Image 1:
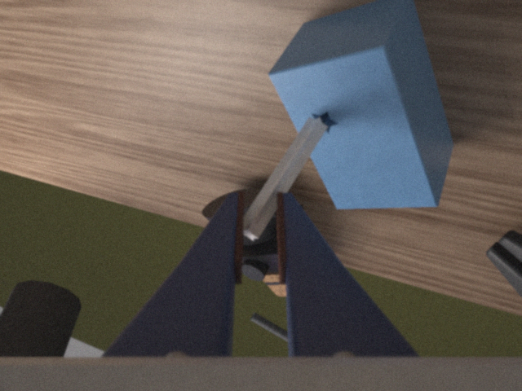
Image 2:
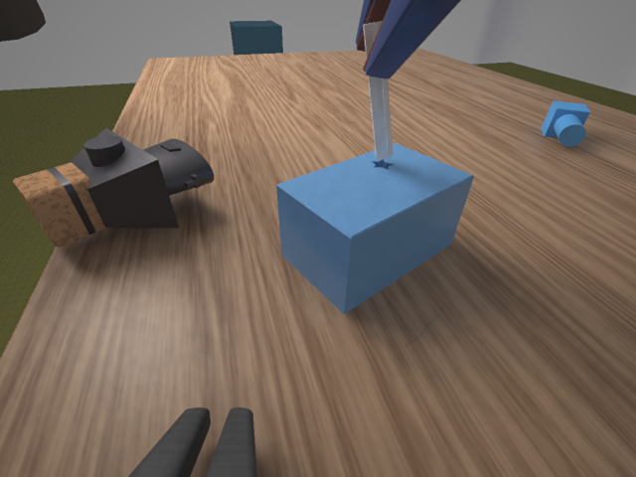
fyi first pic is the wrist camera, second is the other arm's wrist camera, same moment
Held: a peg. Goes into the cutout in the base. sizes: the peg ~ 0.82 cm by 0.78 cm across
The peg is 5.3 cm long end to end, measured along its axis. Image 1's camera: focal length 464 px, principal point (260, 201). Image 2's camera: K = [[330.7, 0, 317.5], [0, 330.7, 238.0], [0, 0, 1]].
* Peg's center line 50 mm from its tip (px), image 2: (373, 31)
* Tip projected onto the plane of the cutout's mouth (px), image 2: (382, 162)
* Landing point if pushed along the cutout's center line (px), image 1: (320, 119)

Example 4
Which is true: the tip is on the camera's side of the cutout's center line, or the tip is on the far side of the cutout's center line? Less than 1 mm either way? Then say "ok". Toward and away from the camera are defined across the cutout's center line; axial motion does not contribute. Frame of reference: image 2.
Far side

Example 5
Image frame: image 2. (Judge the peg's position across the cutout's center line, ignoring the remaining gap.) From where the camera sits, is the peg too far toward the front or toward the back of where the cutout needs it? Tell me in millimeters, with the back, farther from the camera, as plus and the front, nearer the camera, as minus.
+1.8 mm
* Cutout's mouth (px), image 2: (382, 164)
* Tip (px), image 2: (383, 156)
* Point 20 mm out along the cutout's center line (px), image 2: (388, 120)
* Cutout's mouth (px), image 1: (323, 122)
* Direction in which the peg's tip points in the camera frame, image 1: [0.50, -0.77, 0.39]

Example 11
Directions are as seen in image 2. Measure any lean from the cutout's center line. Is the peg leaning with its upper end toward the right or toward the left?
Its upper end is leaning toward the left.

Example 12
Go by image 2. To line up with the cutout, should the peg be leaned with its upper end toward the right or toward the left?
Its upper end should be leaned toward the right.

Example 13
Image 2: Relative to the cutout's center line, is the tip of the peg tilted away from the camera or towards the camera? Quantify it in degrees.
Towards, 3 degrees
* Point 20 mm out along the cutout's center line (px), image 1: (306, 155)
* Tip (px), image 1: (317, 123)
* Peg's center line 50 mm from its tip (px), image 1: (252, 226)

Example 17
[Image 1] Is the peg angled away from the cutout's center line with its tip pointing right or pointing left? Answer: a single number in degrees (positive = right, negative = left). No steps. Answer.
4

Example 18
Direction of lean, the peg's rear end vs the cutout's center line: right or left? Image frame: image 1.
Left
